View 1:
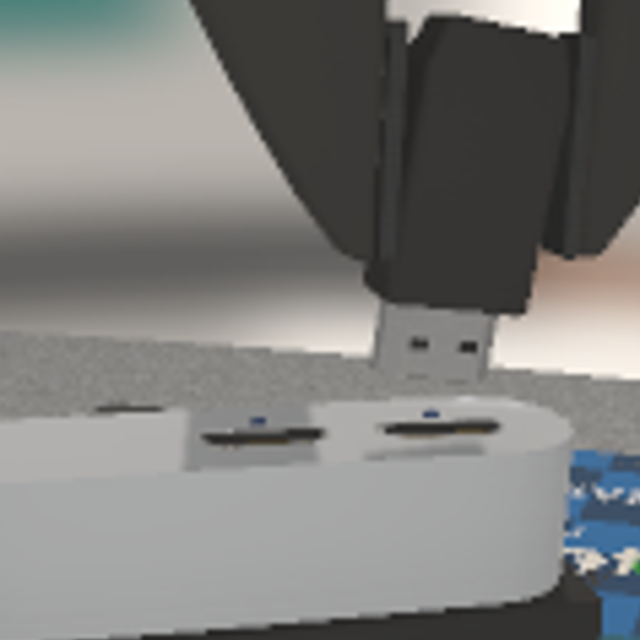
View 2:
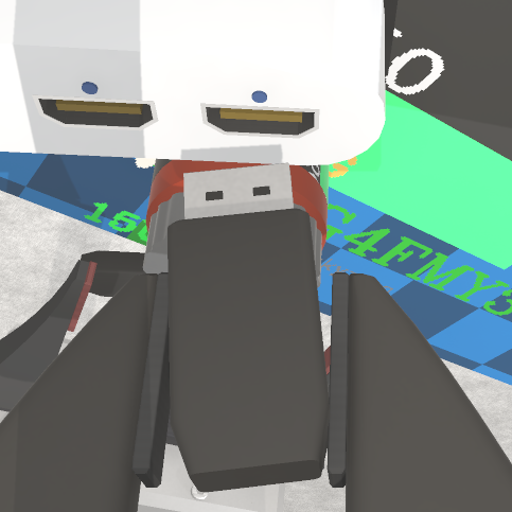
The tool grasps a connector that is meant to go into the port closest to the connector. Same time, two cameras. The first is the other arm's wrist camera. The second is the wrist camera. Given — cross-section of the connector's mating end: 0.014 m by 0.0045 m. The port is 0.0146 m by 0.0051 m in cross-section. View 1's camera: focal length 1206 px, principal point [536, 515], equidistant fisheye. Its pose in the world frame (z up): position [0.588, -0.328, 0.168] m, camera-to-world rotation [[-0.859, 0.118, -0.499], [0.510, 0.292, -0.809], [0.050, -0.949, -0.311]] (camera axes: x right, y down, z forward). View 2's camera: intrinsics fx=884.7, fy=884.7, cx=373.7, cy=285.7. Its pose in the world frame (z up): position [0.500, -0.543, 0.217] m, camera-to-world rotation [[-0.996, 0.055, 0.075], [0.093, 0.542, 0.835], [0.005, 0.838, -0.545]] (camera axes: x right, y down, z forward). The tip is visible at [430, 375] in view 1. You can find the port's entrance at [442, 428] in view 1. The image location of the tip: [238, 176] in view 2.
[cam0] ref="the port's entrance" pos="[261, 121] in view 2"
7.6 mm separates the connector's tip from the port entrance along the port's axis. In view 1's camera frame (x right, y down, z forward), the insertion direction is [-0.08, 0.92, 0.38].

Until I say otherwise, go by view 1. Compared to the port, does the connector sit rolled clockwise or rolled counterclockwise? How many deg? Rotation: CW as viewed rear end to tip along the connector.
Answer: 4° counterclockwise
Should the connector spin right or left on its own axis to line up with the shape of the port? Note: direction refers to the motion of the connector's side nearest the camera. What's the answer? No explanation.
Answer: left
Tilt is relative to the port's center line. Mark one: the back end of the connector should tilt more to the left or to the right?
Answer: left
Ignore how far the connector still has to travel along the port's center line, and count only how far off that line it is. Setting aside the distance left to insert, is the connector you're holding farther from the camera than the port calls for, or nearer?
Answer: Nearer
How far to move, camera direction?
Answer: 3 mm away from the camera.
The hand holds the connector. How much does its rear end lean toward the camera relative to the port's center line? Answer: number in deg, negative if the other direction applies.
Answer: -2
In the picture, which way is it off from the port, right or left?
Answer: left
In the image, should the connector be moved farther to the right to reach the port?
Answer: Yes
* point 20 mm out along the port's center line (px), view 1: [452, 268]
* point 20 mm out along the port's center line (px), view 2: [251, 246]
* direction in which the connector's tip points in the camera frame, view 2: [-0.12, -0.88, 0.46]
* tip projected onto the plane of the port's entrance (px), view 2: [242, 131]
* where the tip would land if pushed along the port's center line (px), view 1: [427, 436]
